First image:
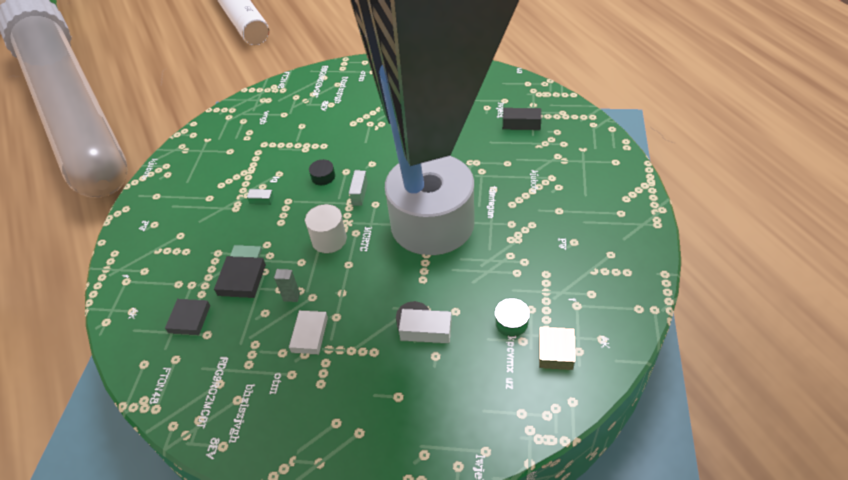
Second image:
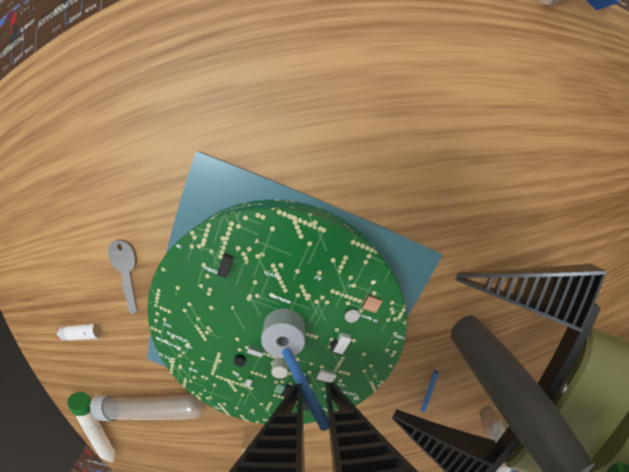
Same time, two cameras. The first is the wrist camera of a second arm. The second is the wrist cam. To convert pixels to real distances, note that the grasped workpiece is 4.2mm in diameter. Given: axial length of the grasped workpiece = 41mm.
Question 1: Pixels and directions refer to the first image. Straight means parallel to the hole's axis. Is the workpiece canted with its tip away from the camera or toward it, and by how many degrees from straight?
Tip away from the camera, 21°
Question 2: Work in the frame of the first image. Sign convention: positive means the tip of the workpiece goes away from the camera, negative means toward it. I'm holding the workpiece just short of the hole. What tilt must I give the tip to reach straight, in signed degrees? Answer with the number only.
-21
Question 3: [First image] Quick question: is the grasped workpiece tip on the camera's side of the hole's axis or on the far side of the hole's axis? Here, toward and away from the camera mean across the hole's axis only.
Camera's side
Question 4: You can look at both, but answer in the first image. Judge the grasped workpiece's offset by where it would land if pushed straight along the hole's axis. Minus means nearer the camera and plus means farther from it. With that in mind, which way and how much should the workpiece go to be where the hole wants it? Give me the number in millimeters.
+2.3 mm
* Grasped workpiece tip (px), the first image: (413, 184)
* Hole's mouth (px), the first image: (429, 182)
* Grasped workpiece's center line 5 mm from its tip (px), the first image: (412, 174)
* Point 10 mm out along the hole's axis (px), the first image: (426, 146)
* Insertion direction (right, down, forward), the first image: [0.07, 0.64, 0.76]
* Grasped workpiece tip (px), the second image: (286, 351)
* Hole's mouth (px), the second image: (282, 342)
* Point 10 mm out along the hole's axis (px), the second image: (281, 356)
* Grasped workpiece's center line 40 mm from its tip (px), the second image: (324, 424)
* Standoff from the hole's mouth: 2.1 mm
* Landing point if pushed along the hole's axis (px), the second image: (286, 348)
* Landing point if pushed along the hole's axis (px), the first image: (414, 191)
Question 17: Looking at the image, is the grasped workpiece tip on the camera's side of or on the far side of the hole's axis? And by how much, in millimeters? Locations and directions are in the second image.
Far side, 3.4 mm
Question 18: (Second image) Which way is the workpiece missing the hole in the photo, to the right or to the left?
It's missing it to the right.
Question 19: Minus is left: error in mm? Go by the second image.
1.9 mm
